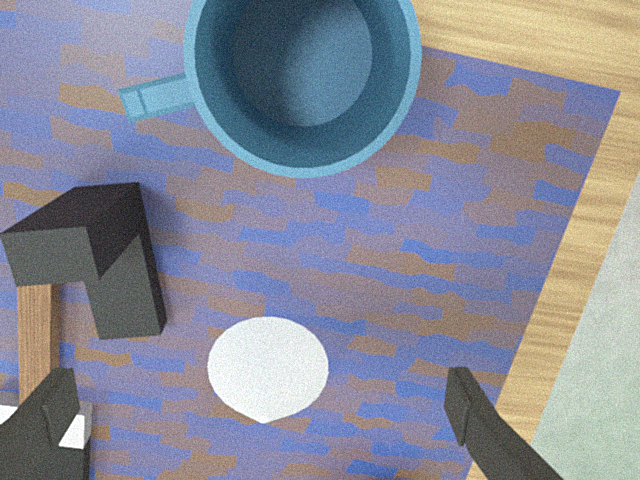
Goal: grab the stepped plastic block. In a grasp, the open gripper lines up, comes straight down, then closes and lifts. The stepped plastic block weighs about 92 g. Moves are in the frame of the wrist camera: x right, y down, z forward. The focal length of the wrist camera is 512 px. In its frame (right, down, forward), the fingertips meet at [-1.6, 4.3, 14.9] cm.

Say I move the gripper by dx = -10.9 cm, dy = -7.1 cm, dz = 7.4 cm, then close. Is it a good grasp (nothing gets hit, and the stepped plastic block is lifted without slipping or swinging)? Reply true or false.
false
